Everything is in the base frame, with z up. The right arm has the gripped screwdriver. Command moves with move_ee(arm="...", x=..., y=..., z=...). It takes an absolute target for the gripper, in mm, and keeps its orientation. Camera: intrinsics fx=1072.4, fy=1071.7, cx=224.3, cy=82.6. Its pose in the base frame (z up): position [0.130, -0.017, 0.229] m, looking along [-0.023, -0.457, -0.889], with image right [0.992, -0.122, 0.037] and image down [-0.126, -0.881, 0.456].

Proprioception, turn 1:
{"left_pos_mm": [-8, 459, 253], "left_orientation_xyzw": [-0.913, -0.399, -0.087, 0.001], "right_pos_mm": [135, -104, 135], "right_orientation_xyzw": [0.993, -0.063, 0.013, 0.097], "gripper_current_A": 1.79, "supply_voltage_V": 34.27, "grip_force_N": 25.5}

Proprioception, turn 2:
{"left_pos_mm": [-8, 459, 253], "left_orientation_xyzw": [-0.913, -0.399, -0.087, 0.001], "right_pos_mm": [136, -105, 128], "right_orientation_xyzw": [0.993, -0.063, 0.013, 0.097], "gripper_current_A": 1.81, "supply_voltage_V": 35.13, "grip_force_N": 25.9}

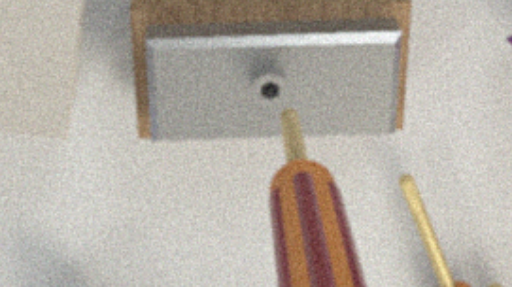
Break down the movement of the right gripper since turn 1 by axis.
[1, -1, -7]

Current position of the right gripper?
[136, -105, 128]

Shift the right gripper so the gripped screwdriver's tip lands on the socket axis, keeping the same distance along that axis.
move_ee(arm="right", x=133, y=-104, z=128)

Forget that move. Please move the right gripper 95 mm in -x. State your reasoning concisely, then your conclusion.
Now at [136, -105, 128]
Move by [-95, 0, 0]
x: 136 - 95 = 41
y: -105 + 0 = -105
z: 128 + 0 = 128
So: move_ee(arm="right", x=41, y=-105, z=128)
